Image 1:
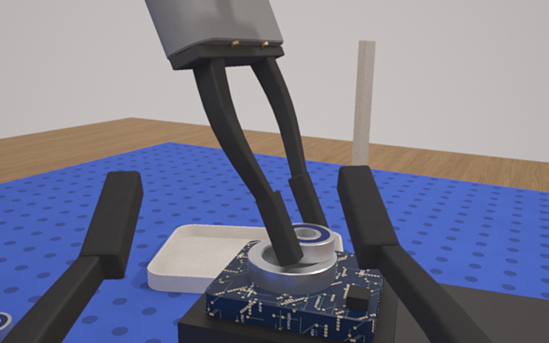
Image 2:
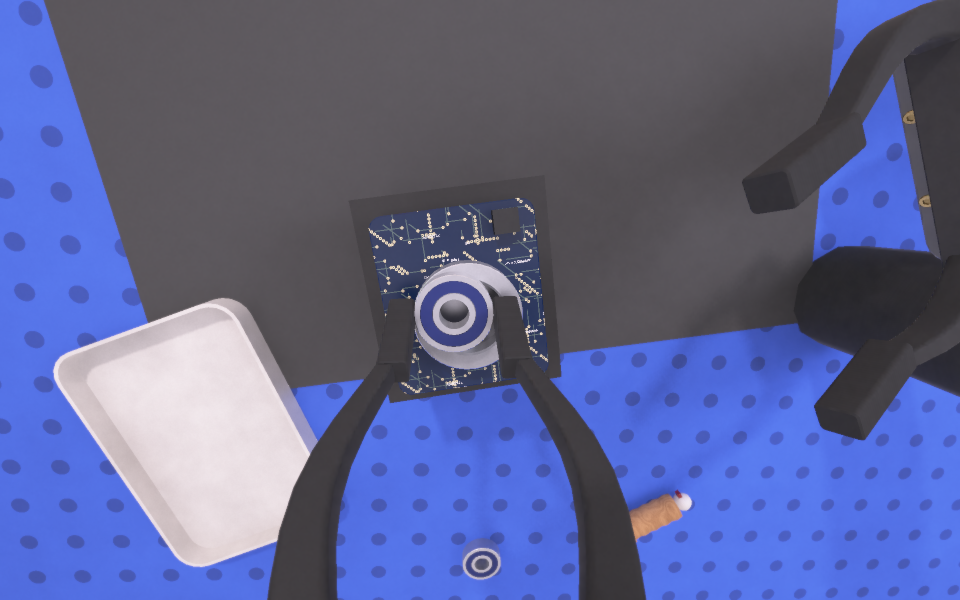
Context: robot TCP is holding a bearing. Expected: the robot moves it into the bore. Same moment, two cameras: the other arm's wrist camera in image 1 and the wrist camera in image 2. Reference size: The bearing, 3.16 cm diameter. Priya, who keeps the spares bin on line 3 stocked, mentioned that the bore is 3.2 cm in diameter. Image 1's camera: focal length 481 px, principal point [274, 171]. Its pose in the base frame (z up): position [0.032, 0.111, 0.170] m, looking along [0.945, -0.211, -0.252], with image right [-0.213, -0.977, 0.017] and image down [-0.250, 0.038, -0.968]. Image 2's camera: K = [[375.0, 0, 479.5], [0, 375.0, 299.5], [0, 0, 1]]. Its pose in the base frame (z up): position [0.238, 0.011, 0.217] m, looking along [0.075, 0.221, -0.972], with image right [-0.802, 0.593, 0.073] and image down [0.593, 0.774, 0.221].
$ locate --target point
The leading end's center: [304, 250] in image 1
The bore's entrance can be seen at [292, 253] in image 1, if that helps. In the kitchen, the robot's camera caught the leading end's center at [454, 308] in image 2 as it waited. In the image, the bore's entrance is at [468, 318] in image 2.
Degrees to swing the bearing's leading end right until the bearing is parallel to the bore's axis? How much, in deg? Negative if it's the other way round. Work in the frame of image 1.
0.8

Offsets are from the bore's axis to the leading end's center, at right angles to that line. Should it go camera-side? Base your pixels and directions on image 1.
Yes.

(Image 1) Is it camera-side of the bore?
No.

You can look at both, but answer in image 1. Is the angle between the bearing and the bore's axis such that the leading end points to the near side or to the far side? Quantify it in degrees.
Near side, 0.3 degrees

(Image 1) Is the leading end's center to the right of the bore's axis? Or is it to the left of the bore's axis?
Right
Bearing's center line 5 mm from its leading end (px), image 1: [304, 241]
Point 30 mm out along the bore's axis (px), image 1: [293, 199]
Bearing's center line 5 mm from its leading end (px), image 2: [454, 311]
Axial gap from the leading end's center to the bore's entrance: 0 mm
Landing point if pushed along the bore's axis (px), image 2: [454, 308]
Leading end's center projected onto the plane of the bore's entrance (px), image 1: [304, 251]
